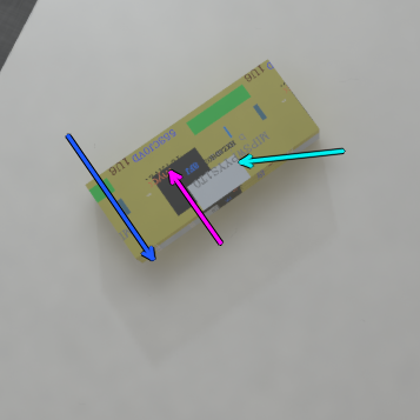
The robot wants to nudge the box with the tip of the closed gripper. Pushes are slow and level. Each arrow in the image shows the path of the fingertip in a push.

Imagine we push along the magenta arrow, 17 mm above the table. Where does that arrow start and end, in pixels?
From (220, 242) to (170, 172)

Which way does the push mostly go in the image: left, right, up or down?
up

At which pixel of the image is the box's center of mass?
(205, 161)

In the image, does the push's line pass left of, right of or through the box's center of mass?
Left of it

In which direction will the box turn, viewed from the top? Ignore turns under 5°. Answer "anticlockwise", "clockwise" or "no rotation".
clockwise
